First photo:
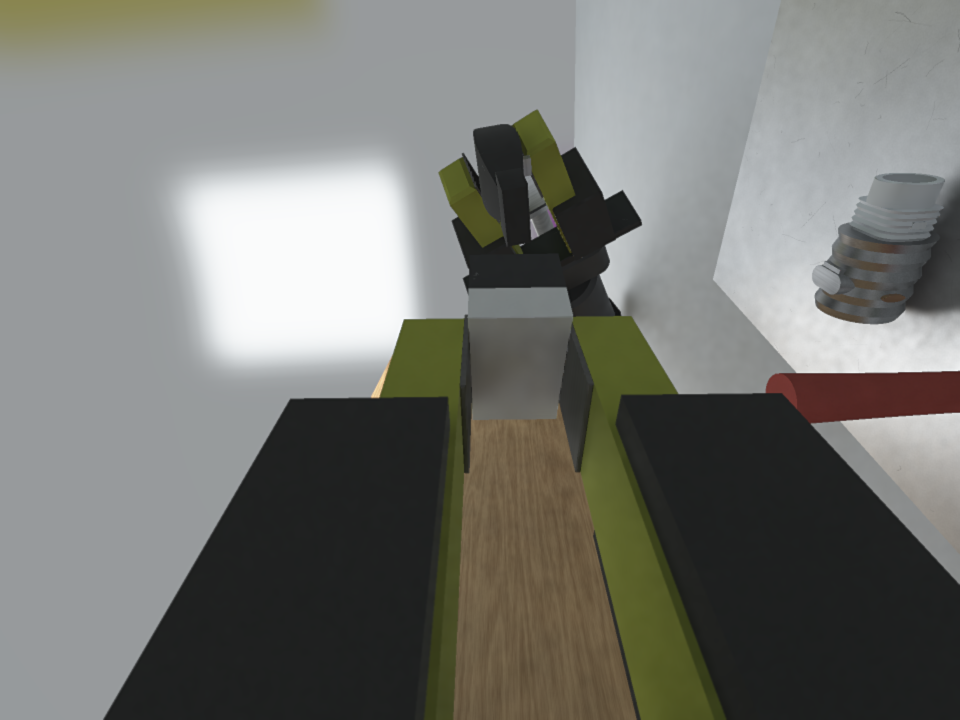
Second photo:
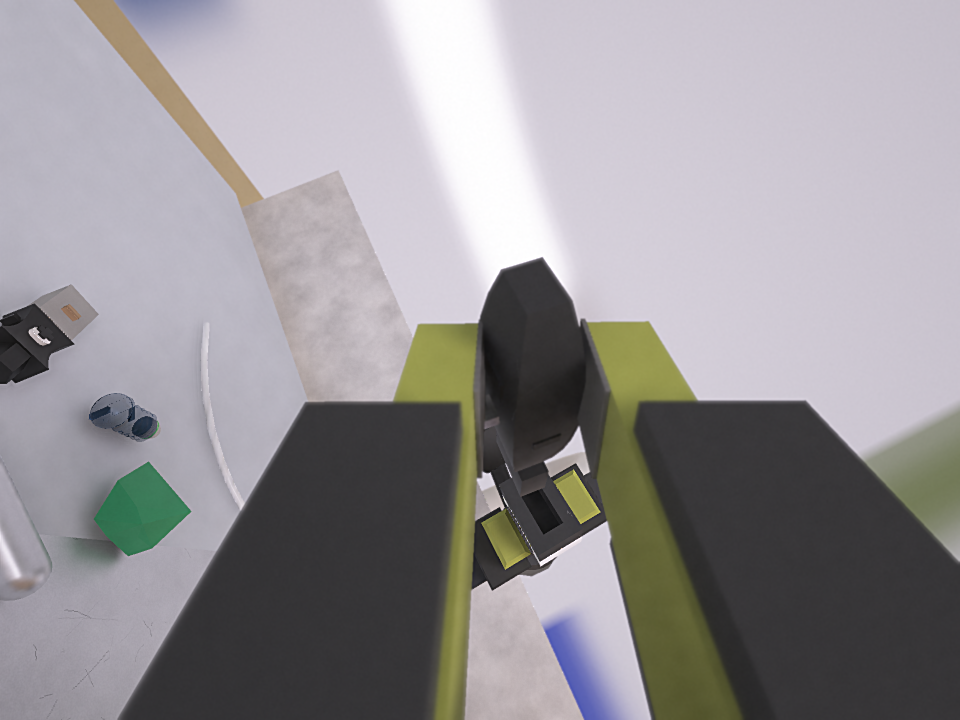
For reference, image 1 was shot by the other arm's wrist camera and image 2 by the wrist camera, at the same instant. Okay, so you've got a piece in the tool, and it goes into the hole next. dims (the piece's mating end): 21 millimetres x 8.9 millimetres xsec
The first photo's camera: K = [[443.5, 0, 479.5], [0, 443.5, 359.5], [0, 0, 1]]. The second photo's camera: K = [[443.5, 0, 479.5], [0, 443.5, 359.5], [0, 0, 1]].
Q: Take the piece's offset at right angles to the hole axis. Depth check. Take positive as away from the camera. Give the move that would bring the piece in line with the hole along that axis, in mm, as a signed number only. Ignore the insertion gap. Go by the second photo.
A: -1.2
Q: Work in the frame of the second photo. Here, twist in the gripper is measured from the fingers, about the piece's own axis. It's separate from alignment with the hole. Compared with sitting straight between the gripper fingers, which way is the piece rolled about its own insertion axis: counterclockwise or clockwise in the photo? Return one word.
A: counterclockwise
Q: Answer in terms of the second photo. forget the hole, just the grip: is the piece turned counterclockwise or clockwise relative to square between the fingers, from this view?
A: counterclockwise
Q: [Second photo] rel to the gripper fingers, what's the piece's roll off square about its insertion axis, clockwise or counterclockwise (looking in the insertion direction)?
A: counterclockwise
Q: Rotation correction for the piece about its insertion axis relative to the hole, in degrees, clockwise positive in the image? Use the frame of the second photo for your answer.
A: -7
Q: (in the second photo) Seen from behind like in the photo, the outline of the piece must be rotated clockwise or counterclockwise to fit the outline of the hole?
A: counterclockwise
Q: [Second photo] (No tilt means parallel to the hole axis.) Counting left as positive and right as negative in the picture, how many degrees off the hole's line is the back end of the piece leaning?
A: -6°
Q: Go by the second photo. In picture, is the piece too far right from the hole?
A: No
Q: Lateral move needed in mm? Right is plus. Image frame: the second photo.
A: 5.0 mm
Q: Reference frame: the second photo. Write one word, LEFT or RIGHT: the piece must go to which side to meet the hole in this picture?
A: RIGHT
